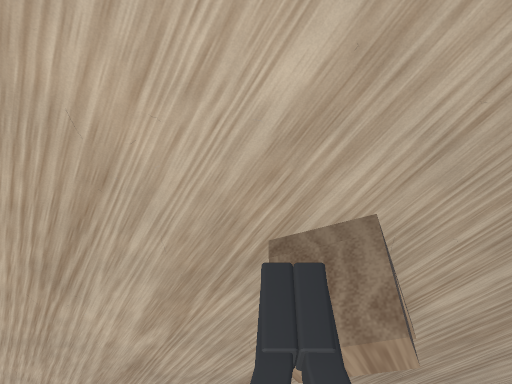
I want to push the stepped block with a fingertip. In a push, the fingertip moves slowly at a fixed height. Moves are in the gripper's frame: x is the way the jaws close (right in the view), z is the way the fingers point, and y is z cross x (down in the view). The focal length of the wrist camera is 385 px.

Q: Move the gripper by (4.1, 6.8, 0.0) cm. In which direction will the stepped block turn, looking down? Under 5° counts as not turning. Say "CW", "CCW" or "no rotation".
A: CW

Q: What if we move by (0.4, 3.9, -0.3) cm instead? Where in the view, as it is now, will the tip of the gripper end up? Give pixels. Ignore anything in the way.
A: (294, 333)

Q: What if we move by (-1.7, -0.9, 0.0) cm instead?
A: (237, 259)
